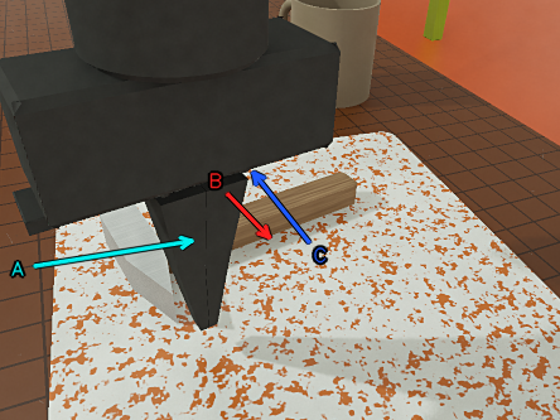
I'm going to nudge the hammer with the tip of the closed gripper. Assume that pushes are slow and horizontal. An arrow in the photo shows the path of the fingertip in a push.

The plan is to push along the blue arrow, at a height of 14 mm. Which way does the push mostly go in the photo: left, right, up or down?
up

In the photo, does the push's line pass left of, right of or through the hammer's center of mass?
Right of it

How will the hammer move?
It slides, and turns counterclockwise by about 35° (seen from above).
